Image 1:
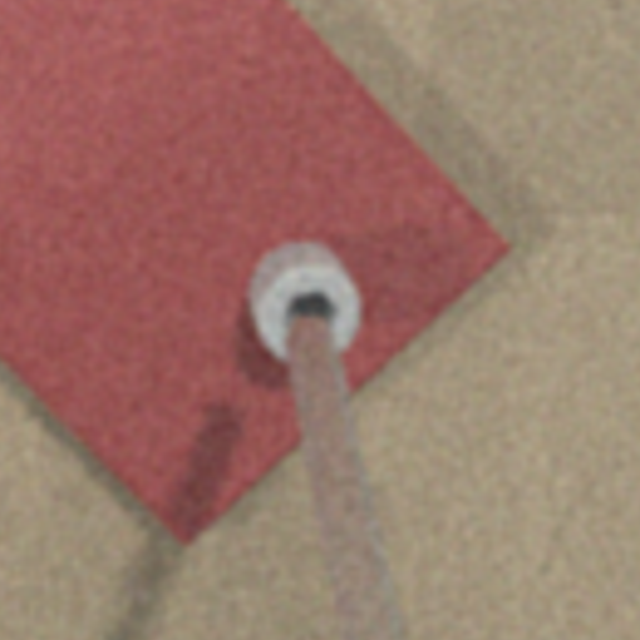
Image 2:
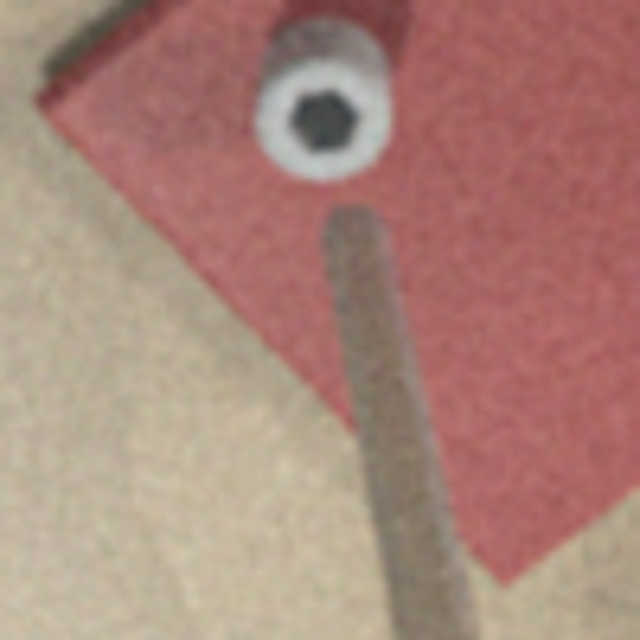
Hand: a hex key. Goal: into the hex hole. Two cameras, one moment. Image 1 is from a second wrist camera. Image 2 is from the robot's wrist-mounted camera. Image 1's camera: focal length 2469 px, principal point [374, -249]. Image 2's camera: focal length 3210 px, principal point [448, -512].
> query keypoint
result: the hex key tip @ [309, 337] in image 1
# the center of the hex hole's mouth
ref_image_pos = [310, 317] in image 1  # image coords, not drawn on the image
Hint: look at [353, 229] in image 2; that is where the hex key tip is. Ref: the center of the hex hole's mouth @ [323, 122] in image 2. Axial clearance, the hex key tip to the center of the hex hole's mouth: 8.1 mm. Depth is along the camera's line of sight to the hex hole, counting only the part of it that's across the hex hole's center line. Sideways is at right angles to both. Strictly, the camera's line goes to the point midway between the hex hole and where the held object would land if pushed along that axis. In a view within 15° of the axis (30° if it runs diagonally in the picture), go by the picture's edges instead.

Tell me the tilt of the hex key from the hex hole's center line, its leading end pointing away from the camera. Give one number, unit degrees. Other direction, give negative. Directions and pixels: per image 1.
-2
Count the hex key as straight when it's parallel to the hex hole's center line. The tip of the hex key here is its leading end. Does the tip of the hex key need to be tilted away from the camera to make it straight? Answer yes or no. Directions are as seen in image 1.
yes
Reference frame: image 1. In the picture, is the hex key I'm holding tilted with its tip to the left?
No
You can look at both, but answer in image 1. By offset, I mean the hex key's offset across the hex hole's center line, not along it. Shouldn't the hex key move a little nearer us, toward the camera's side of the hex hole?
No
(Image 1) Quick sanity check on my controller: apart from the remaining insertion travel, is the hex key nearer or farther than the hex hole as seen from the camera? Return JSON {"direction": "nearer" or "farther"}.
{"direction": "nearer"}
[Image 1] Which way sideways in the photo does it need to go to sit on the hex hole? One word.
right
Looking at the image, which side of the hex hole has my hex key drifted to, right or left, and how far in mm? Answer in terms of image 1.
Left, 1 mm
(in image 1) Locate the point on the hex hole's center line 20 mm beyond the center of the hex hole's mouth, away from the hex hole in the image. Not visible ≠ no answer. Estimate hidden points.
[364, 436]
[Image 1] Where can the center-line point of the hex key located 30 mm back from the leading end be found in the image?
[360, 583]
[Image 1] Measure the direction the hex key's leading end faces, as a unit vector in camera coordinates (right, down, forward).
[-0.12, -0.20, 0.97]
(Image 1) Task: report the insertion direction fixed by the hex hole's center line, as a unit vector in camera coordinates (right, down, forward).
[-0.19, -0.14, 0.97]
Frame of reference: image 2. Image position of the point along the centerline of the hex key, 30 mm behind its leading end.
[418, 544]
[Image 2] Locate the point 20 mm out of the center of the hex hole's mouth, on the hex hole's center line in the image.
[327, 320]
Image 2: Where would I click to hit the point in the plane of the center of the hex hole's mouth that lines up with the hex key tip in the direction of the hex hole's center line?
[350, 153]
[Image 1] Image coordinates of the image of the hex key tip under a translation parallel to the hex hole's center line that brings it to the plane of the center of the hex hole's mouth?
[290, 293]
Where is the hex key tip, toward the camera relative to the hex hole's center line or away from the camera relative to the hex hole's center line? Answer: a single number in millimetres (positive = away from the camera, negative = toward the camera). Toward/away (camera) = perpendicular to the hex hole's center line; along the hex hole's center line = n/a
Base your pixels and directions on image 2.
2
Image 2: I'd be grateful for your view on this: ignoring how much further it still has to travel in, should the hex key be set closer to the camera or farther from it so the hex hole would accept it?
closer
